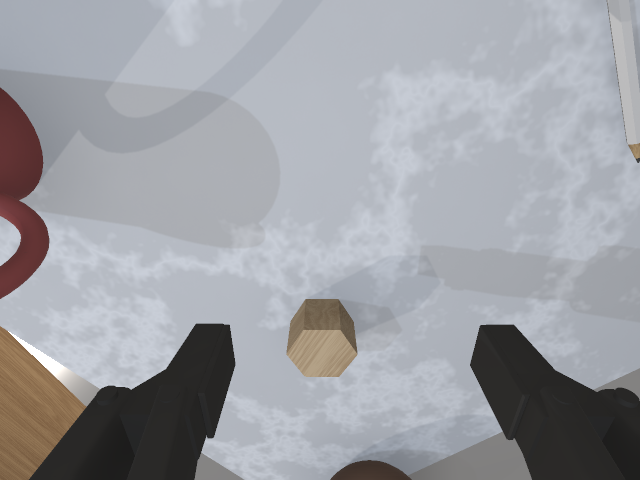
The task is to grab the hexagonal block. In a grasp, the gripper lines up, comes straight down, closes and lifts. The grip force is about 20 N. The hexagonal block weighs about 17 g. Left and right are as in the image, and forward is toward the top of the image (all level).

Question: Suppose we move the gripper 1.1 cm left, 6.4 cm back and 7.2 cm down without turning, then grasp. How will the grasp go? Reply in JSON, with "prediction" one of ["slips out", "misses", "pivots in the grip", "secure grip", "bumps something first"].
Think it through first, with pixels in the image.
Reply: Open fingertips: (255, 340) and (387, 340)
Their height above the table: 1.3 cm
Way in: clear.
The fingers overlap it by 1.5 cm from their tips.
Width at the pads: 3.9 cm
Once gripped, the pads press on it head-on.
Weight: about 17 g
Center of mass: (322, 336), 0.3 cm horizontally from the middle of where it's gripped
The pads can hold that.
Answer: {"prediction": "secure grip"}

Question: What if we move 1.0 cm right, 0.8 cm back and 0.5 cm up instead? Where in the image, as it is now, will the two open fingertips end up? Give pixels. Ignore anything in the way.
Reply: (262, 375) and (505, 376)

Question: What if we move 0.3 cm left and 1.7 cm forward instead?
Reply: (218, 302) and (476, 302)

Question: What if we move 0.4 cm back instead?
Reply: (234, 353) and (471, 353)

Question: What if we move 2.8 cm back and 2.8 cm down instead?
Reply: (255, 347) and (436, 348)
